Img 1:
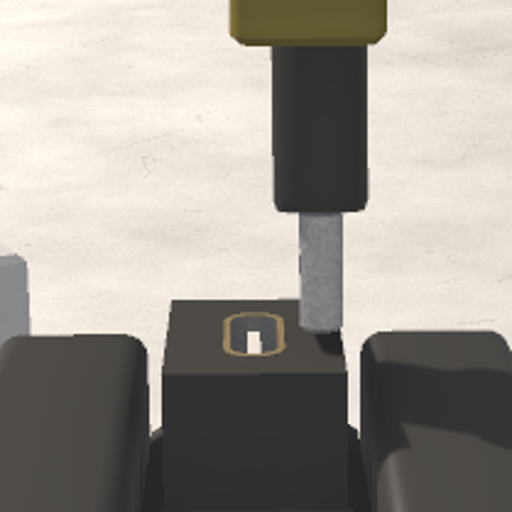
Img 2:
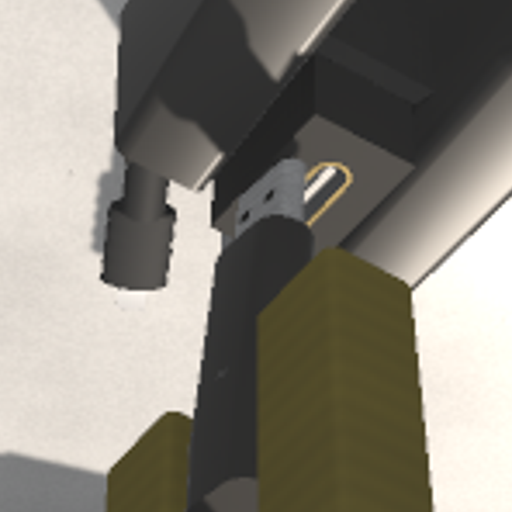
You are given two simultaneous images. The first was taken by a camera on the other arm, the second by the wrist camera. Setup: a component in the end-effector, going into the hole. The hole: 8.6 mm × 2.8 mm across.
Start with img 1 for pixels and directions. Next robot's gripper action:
Swing the component's back end 8° nearer to the camera, pivoting on its tip. Shift the component 4 mm to the left. Then guide it straight in.
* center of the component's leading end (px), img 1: (321, 323)
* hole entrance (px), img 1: (253, 334)
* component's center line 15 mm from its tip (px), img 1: (318, 71)
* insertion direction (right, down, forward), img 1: [0.01, 0.97, 0.24]
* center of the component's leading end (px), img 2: (273, 182)
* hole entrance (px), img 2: (311, 197)
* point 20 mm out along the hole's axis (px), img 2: (310, 378)
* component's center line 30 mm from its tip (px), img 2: (235, 496)
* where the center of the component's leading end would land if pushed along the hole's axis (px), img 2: (273, 177)
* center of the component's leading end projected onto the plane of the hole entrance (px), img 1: (321, 333)
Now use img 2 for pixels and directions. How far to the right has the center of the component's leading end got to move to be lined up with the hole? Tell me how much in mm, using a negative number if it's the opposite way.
3
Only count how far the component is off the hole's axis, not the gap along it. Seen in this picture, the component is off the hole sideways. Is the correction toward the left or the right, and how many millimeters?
Toward the right, 3 mm
